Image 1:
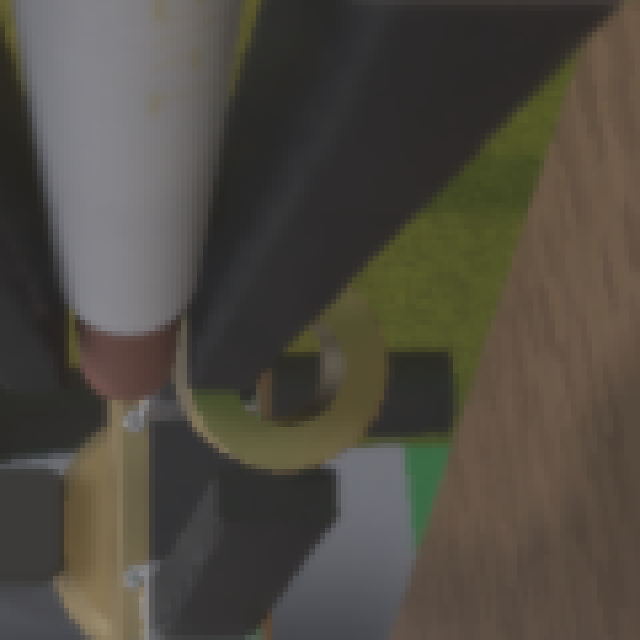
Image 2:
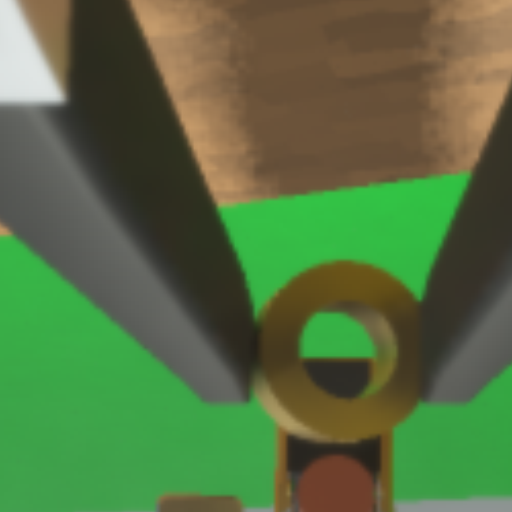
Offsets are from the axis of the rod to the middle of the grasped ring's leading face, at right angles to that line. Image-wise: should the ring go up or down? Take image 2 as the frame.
Down

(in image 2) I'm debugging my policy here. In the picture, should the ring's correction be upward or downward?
Downward

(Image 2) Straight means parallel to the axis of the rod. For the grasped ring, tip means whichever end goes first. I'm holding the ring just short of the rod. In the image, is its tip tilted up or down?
Up

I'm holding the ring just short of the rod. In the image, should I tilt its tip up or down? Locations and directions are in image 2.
Down

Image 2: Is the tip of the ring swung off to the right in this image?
No.

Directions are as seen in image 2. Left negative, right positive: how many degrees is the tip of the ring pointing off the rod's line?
-15°

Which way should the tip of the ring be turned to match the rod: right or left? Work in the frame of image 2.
Right
